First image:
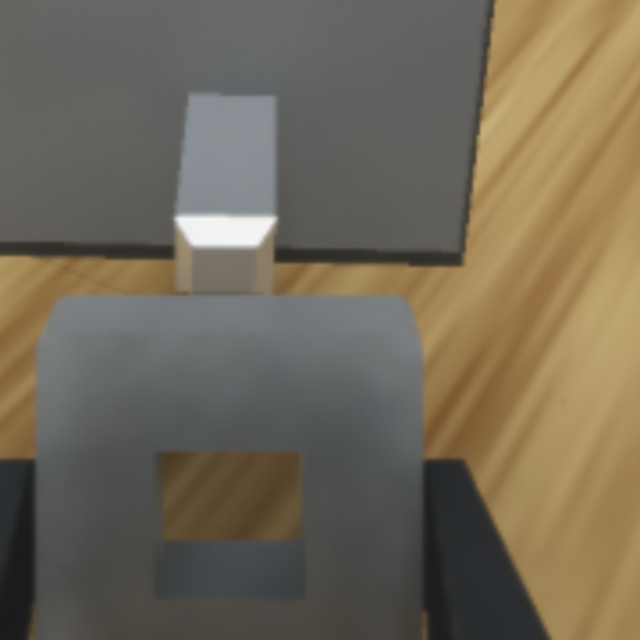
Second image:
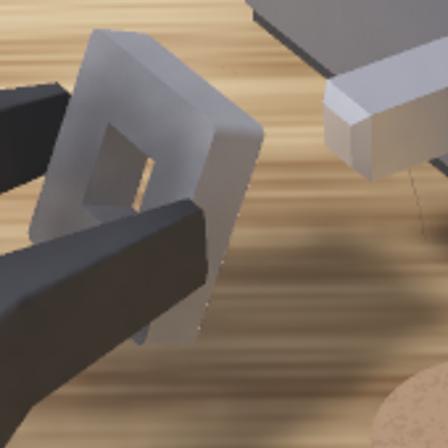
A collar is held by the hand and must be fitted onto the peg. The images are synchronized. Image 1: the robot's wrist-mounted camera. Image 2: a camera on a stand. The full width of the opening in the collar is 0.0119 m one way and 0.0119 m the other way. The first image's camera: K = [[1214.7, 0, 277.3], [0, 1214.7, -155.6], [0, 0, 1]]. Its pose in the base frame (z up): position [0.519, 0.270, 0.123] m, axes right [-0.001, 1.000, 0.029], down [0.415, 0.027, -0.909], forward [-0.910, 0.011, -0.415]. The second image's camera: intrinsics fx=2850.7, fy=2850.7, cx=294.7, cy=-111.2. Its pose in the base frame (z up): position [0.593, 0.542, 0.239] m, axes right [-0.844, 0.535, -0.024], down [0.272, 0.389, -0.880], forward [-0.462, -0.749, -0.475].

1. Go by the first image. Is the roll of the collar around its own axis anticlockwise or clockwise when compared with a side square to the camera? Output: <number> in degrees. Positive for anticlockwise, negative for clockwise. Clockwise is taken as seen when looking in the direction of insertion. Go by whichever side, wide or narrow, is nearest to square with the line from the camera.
3
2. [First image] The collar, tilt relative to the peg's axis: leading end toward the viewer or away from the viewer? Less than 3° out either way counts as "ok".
Away
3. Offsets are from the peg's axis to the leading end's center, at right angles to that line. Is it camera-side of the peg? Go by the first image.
Yes.
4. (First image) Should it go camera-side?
No.
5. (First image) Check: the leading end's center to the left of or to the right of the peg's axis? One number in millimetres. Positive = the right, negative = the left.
1.8
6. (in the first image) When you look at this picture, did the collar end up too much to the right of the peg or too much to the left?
right
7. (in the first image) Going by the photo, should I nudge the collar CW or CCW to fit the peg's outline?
Nudge it 2° CW.
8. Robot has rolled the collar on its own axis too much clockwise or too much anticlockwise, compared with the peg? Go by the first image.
anticlockwise
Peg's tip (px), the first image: (223, 269)
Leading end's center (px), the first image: (232, 472)
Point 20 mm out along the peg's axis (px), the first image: (215, 425)
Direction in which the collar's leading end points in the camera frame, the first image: [-0.01, -0.01, 1.00]
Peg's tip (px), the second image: (337, 135)
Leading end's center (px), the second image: (168, 186)
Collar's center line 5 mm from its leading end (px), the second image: (137, 184)
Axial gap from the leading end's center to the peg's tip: 27.4 mm
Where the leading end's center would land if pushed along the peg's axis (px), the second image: (344, 121)
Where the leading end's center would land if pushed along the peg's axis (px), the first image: (241, 246)
